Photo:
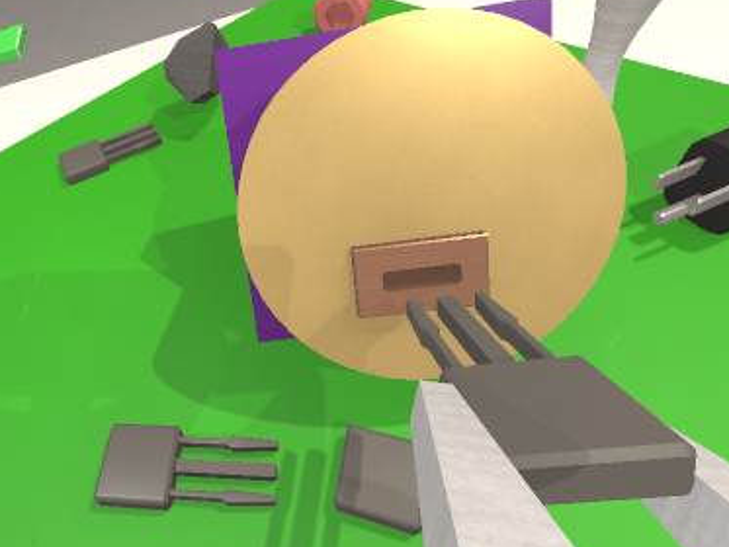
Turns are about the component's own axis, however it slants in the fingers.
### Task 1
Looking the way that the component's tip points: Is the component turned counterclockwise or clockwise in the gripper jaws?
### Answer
counterclockwise
